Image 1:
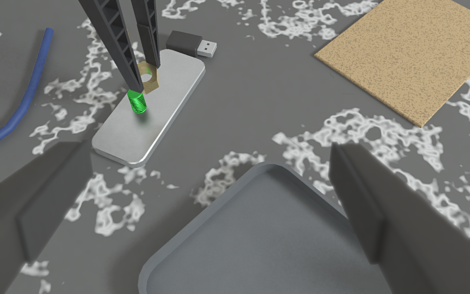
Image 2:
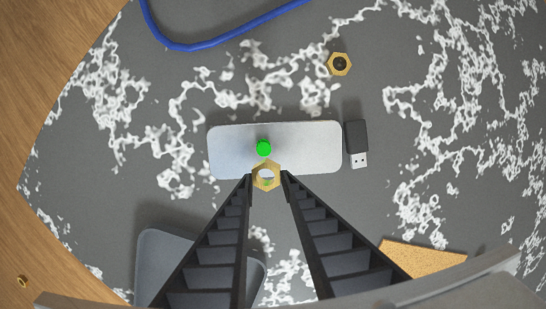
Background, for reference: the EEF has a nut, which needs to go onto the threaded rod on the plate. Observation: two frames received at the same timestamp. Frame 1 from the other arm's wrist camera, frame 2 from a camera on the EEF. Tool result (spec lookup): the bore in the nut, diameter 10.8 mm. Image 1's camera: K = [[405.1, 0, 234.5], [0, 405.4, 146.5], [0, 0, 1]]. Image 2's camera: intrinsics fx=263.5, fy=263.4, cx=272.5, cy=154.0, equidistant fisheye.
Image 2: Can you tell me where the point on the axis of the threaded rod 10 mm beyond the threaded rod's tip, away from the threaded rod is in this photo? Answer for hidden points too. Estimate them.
x=264, y=152

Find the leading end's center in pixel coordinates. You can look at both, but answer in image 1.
x=145, y=81

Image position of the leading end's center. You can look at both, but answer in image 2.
x=267, y=171

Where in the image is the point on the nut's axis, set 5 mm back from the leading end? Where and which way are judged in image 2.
x=266, y=175

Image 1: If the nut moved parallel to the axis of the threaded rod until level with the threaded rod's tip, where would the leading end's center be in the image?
x=150, y=96

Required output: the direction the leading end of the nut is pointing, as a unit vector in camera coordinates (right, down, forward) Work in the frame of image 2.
[0.11, -0.31, 0.95]

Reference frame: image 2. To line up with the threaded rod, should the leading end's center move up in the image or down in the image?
Up

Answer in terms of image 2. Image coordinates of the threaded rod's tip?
x=263, y=149

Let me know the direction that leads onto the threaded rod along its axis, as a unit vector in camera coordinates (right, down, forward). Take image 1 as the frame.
[0.00, 0.53, 0.85]

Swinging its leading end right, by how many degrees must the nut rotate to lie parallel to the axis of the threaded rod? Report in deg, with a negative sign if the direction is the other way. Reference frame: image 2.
-10

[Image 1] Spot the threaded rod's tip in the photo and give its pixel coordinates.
x=134, y=92

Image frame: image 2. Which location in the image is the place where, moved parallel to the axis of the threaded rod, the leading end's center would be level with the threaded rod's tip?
x=266, y=165

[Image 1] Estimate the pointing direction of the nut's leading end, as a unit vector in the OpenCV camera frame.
[-0.01, 0.35, 0.94]

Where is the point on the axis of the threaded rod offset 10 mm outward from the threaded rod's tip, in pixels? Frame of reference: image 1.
x=131, y=82

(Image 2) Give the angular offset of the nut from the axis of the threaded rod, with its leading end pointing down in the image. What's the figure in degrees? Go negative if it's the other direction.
-6
